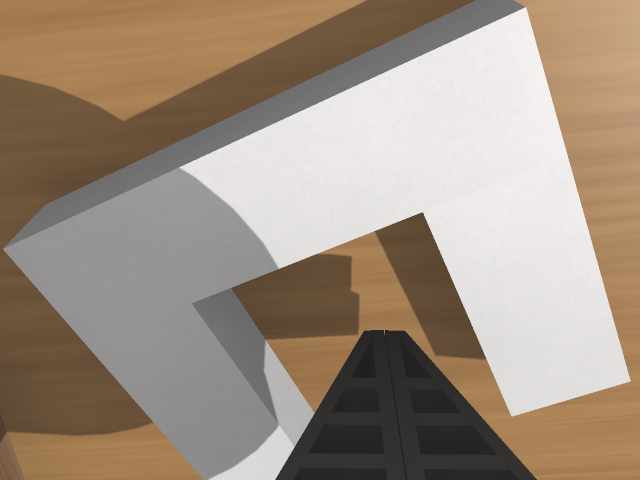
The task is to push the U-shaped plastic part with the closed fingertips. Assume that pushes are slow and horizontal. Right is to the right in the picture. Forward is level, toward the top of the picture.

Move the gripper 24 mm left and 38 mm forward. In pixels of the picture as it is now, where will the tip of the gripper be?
(253, 175)

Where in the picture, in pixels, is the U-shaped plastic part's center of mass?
(322, 269)

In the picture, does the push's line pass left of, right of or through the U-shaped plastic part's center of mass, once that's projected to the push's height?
Through it

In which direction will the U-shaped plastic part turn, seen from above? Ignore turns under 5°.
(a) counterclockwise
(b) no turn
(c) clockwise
b

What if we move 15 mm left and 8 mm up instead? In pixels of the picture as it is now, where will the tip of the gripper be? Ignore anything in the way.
(307, 380)
